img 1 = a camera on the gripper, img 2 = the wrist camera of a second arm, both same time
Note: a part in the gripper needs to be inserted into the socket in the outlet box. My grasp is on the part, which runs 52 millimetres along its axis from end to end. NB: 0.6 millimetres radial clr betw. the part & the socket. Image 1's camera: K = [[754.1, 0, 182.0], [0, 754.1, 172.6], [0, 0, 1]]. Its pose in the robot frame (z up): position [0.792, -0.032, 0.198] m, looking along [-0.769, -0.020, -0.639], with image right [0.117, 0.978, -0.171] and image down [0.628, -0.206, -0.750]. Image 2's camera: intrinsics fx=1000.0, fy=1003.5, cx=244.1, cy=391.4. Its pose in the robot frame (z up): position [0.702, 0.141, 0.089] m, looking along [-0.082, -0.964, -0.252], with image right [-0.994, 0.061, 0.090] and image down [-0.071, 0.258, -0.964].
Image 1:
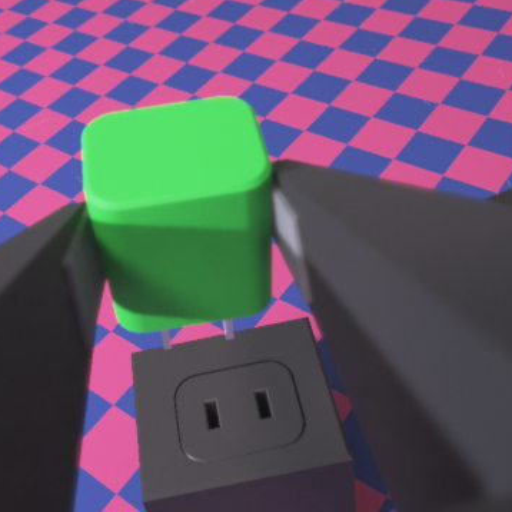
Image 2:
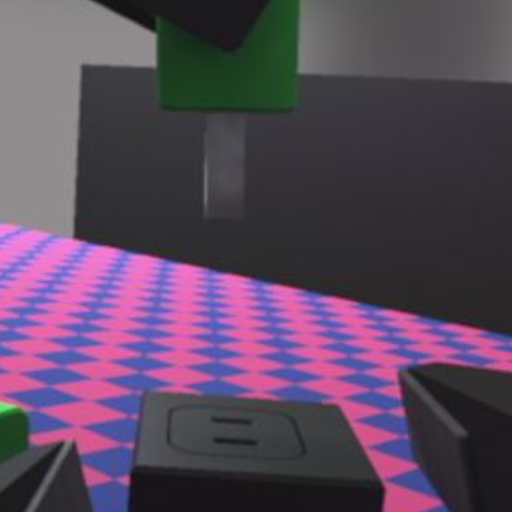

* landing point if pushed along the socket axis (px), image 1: (222, 431)
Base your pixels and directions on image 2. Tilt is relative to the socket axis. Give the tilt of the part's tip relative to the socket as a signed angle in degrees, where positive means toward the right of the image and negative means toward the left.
+3.9°
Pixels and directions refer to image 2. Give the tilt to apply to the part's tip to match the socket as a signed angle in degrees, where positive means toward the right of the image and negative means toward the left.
-3.9°
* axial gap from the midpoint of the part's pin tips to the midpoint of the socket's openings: 38.4 mm
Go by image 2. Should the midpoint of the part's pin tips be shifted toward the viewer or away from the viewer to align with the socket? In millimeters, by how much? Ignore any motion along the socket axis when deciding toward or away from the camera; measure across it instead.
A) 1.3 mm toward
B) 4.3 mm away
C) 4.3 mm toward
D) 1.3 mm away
C
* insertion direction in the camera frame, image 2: [-0.09, 0.96, 0.25]
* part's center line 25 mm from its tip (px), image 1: (186, 254)
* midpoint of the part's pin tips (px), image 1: (197, 332)
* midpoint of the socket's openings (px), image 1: (237, 408)
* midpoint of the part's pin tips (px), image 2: (223, 213)
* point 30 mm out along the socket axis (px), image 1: (220, 332)
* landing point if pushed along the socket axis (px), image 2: (205, 421)
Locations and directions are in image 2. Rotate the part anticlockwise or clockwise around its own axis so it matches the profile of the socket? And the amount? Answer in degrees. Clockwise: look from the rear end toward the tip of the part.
0.0 degrees
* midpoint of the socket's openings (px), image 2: (234, 430)
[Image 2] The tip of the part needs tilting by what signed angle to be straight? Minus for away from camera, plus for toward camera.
+4.6°
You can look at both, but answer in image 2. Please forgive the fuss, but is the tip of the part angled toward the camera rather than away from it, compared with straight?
No
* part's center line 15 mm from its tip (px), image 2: (224, 126)
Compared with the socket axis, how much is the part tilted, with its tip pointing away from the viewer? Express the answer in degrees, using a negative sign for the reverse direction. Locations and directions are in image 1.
4.4
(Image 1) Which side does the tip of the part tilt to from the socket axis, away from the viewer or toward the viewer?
away
